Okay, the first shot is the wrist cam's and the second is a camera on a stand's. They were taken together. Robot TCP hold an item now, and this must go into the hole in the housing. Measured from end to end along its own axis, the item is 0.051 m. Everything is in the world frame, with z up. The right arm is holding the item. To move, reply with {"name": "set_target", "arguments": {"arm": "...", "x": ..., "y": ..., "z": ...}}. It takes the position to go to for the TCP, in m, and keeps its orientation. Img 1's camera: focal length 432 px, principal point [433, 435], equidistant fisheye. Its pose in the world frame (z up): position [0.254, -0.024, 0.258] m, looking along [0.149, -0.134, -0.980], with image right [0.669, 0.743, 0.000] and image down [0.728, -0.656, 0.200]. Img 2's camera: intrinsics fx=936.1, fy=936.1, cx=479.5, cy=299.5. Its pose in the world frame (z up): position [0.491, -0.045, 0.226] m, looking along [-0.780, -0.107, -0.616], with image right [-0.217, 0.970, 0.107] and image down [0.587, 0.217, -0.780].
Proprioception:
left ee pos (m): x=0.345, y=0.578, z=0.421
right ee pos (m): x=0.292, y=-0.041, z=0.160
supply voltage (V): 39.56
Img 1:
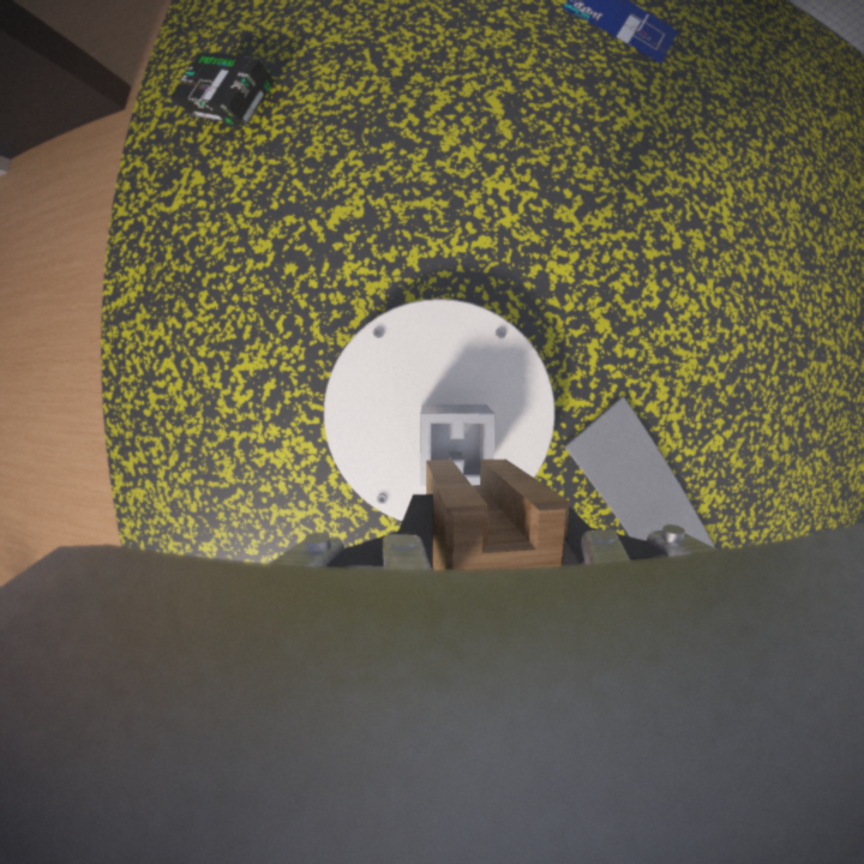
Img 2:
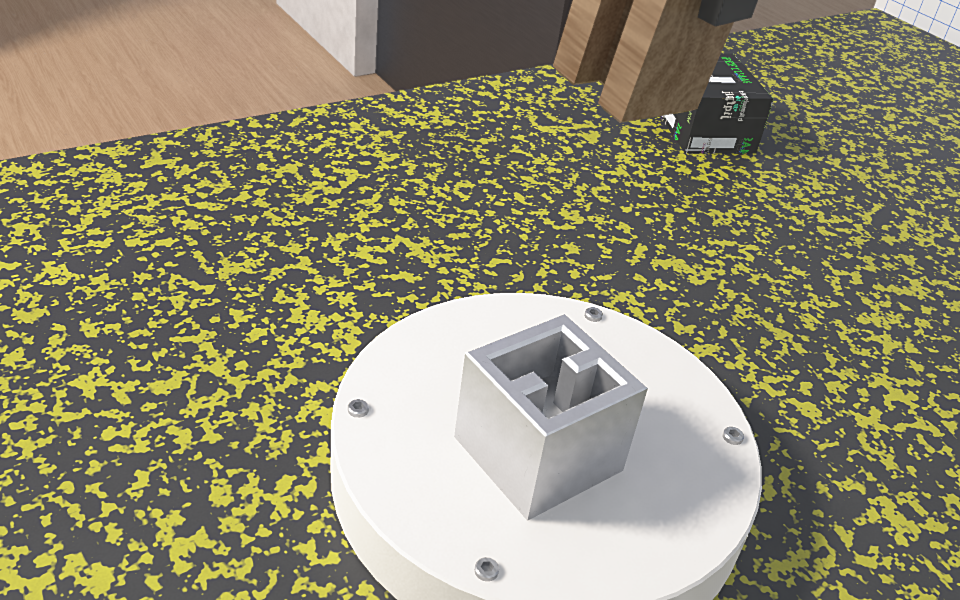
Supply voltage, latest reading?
39.56 V
